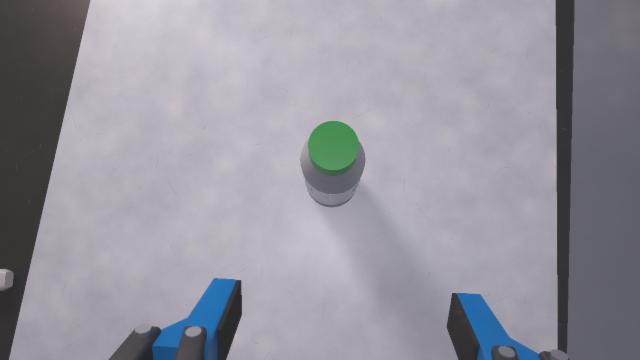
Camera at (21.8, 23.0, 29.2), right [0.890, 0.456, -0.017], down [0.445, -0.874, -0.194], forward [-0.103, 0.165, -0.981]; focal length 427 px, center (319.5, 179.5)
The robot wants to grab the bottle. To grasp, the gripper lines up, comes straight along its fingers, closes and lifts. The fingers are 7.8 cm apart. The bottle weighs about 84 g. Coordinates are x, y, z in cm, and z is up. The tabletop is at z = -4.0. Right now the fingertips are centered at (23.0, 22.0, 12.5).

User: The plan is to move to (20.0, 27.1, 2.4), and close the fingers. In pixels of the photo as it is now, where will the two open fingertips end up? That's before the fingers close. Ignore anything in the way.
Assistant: (270, 189) and (393, 196)

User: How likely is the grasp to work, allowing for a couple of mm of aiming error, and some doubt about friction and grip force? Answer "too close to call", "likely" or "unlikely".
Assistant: unlikely

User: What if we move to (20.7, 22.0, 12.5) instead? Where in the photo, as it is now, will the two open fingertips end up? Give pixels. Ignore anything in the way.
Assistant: (188, 268) and (391, 280)

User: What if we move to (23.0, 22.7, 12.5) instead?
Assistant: (250, 281) and (456, 293)

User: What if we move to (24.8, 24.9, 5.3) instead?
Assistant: (320, 254) and (462, 262)

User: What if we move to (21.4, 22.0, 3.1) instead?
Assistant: (249, 272) and (380, 280)

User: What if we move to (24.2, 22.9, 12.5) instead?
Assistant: (279, 289) and (486, 302)

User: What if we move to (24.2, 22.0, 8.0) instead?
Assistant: (282, 301) and (445, 311)

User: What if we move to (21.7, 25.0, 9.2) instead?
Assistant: (261, 220) and (428, 229)
